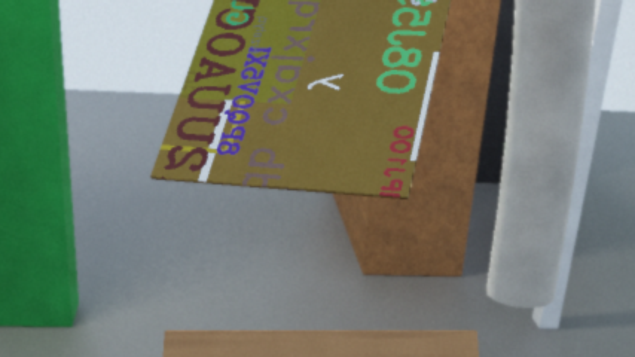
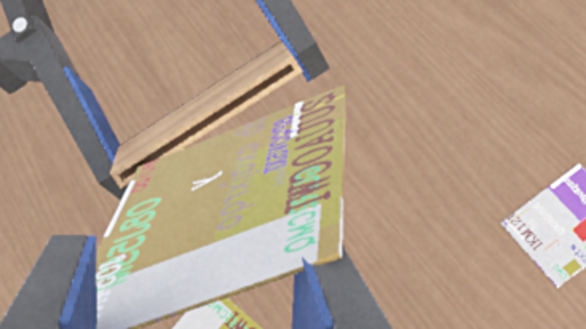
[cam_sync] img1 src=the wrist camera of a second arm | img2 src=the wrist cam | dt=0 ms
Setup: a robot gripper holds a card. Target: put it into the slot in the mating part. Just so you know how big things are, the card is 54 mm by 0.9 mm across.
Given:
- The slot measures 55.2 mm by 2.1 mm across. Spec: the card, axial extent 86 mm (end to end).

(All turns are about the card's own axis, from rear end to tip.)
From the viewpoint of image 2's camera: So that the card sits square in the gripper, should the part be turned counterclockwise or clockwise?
clockwise

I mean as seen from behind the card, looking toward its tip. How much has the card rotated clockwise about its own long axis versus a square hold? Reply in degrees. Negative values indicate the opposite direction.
-26

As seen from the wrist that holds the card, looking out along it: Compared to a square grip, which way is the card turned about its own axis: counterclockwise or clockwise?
counterclockwise

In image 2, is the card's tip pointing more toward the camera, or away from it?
away
